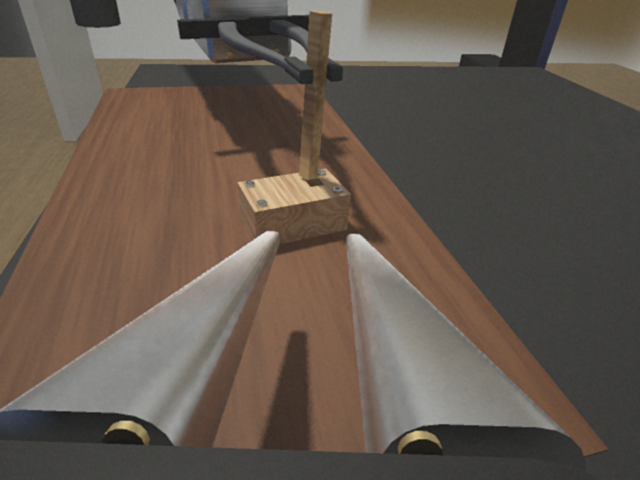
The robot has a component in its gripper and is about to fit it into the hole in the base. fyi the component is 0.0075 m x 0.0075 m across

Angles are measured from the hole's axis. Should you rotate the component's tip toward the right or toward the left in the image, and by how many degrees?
Toward the right, 2°
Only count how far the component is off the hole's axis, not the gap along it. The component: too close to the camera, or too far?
Too far
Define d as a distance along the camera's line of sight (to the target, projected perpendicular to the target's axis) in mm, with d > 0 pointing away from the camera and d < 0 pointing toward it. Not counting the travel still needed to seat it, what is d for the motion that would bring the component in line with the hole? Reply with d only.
-4.2
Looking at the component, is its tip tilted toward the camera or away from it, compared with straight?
toward
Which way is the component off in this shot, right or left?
It's off to the left.
